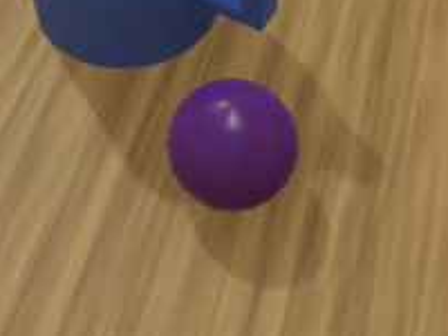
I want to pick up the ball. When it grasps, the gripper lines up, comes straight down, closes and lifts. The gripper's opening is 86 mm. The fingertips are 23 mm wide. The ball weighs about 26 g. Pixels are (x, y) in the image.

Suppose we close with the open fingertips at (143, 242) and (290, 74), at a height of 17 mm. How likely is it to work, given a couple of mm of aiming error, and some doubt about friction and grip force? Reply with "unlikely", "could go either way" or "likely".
likely
